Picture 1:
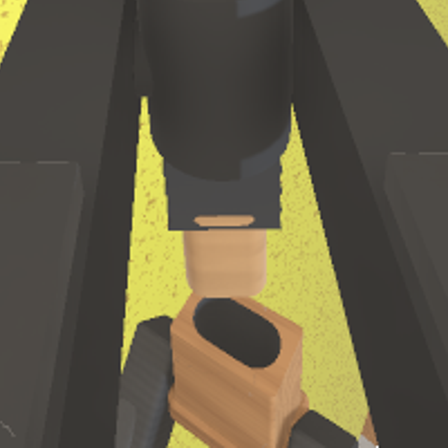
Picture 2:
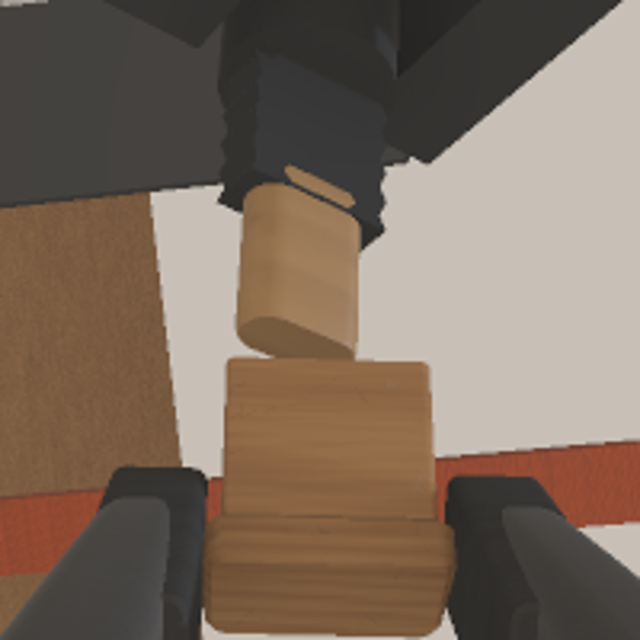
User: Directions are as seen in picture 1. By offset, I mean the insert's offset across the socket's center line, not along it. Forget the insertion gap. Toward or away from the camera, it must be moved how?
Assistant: Toward the camera
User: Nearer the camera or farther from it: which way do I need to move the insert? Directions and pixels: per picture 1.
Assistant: Nearer the camera.
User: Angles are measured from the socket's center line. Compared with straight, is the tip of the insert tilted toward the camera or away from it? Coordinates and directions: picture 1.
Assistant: The tip is tilted 4° away from the camera.
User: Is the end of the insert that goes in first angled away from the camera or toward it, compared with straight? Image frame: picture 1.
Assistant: away
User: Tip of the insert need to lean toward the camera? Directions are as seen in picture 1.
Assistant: Yes
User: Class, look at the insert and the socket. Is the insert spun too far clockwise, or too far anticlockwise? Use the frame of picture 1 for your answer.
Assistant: anticlockwise
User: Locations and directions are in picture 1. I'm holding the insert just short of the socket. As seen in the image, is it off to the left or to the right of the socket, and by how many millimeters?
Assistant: To the left, 2 mm
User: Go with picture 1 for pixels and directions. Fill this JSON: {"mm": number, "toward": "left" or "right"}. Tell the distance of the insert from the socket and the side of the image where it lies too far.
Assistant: {"mm": 2, "toward": "left"}
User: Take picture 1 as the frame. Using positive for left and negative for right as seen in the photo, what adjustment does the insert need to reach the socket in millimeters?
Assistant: -2 mm
